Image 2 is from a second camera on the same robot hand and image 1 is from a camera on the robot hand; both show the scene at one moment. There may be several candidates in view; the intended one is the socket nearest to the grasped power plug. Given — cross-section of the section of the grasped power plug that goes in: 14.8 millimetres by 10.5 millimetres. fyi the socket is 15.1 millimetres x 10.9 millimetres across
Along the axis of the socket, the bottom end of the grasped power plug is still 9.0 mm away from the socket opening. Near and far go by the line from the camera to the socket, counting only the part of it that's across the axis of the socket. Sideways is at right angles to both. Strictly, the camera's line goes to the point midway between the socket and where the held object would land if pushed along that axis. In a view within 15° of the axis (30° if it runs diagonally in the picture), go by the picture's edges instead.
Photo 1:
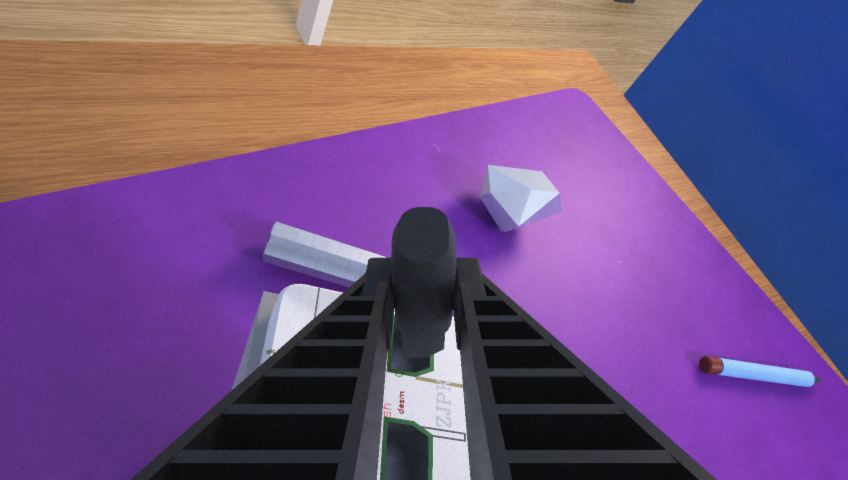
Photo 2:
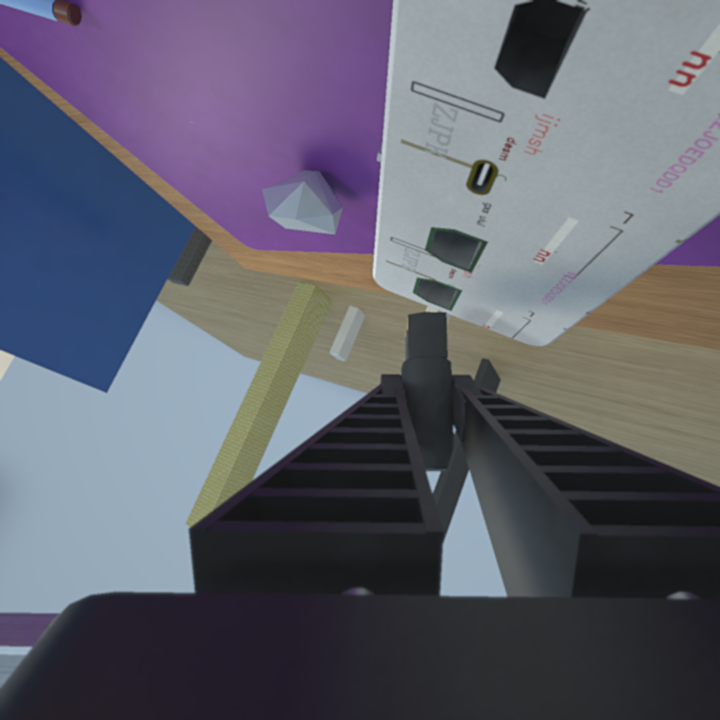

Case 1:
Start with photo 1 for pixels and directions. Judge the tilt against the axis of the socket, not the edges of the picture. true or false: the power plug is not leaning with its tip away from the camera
false
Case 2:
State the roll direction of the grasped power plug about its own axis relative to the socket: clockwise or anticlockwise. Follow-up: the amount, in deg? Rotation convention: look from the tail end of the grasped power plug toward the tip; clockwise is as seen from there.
1° anticlockwise
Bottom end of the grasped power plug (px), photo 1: (423, 331)
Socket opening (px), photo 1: (411, 346)
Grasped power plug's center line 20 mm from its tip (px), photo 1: (423, 291)
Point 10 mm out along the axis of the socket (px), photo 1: (424, 329)
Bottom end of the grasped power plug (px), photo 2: (424, 320)
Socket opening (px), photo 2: (435, 293)
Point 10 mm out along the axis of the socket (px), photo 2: (423, 323)
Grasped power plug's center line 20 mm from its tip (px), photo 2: (426, 388)
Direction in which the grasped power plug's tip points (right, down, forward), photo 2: [0.01, -0.97, 0.25]
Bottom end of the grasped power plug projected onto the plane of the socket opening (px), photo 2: (435, 293)
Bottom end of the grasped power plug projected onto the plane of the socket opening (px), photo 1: (411, 346)
